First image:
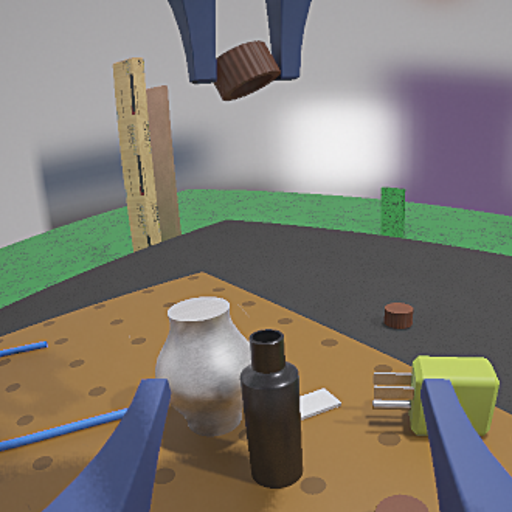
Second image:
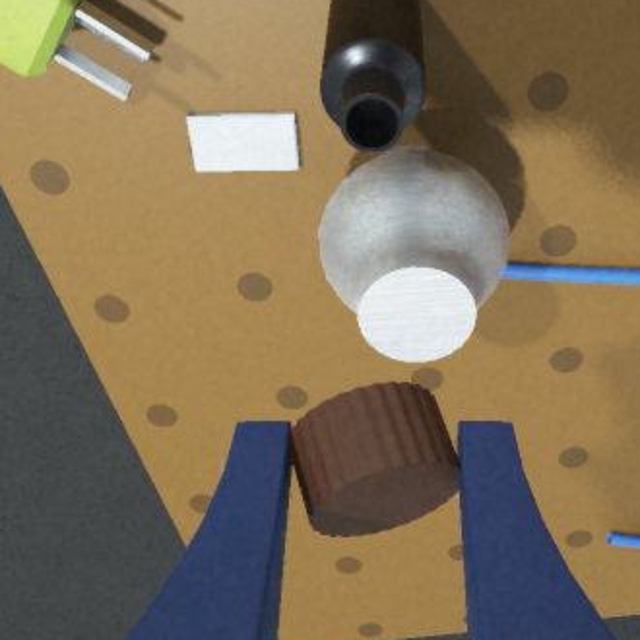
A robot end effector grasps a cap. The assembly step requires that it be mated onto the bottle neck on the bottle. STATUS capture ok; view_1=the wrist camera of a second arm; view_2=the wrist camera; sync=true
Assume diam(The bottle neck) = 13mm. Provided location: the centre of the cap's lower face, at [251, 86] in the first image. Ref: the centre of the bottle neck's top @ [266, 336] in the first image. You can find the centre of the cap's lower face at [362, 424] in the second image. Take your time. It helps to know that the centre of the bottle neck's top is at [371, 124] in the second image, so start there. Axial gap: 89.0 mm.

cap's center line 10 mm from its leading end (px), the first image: [238, 60]
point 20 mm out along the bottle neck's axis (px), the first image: [262, 285]
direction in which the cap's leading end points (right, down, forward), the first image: [0.44, 0.84, 0.33]
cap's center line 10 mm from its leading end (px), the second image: [384, 491]
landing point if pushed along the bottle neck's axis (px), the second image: [371, 122]
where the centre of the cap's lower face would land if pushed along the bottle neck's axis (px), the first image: [267, 336]
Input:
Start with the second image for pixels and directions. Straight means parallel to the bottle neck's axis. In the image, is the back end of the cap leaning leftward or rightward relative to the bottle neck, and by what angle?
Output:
Rightward, 17.6°
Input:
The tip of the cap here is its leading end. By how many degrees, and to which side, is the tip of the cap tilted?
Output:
17.6° to the left
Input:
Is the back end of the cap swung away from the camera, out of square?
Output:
Yes
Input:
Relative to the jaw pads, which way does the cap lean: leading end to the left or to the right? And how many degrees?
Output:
left, 16.9°
